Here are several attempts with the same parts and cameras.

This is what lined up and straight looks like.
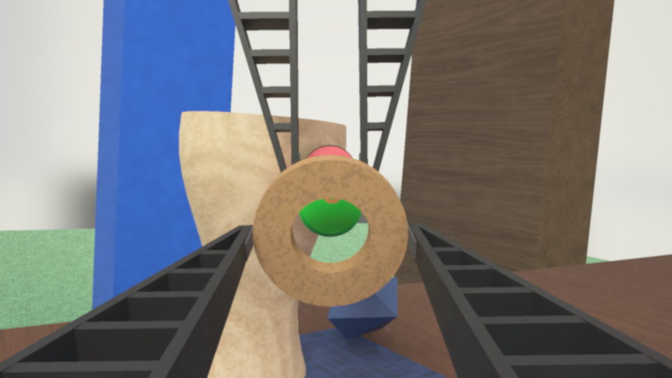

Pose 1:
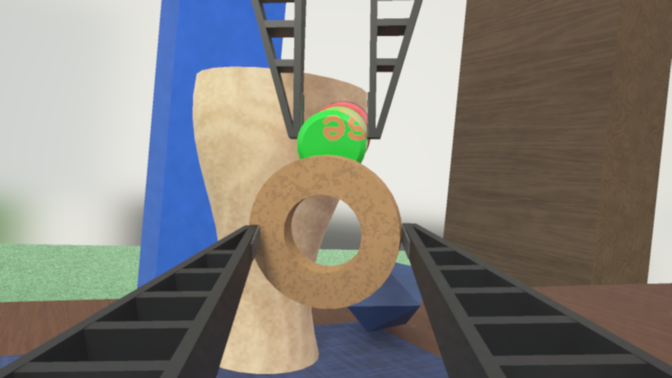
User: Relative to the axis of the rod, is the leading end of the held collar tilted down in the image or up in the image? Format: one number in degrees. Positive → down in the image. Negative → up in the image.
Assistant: +4

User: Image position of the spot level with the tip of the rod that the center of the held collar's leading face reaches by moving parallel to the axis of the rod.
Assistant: (330, 221)

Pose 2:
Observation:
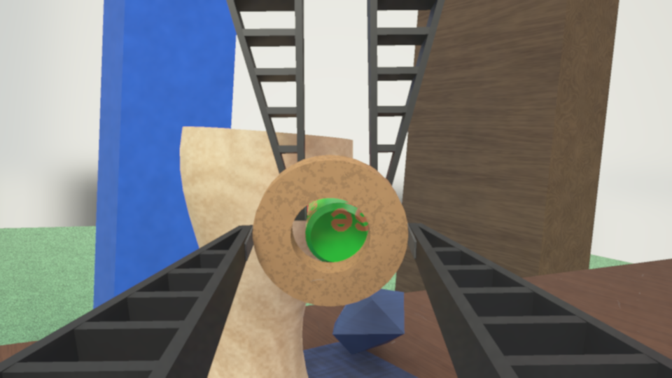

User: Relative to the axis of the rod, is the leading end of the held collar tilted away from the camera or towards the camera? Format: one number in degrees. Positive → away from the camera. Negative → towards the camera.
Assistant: 0

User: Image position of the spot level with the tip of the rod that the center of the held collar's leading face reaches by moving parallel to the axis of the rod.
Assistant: (330, 217)

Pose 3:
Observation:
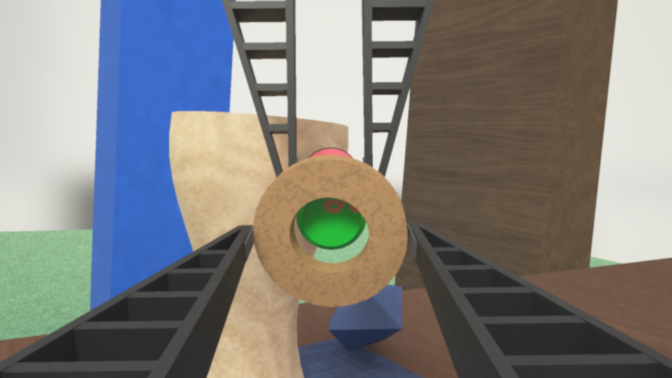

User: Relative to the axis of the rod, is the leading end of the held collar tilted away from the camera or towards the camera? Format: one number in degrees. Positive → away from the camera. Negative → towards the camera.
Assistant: +1

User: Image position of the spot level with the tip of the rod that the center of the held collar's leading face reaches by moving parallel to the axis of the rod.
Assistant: (331, 224)

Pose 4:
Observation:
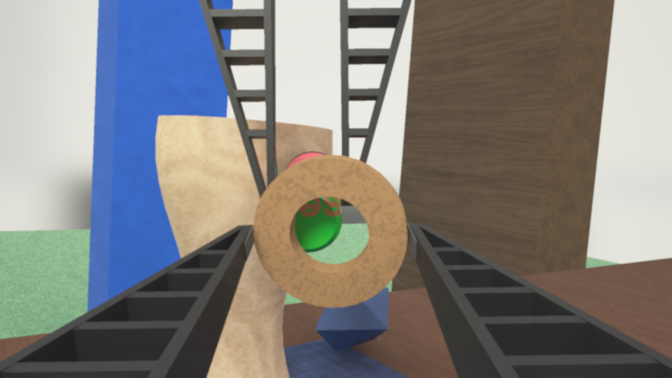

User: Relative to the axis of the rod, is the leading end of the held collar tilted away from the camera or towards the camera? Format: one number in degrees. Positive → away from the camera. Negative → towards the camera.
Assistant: +3

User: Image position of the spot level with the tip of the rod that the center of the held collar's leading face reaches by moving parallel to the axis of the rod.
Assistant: (332, 221)

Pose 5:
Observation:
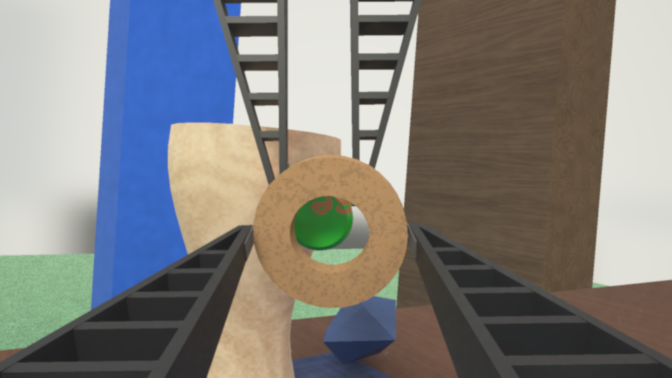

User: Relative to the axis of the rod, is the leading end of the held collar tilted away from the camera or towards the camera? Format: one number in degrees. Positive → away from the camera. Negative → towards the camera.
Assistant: +1

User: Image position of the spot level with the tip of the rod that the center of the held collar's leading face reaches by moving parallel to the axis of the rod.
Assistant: (331, 220)
